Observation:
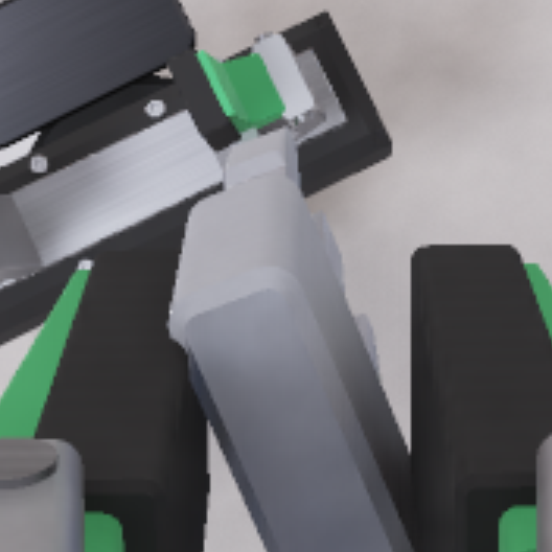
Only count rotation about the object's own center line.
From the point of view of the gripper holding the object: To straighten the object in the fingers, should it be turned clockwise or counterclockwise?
clockwise
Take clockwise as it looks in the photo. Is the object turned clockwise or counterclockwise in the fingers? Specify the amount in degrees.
counterclockwise, 21 deg
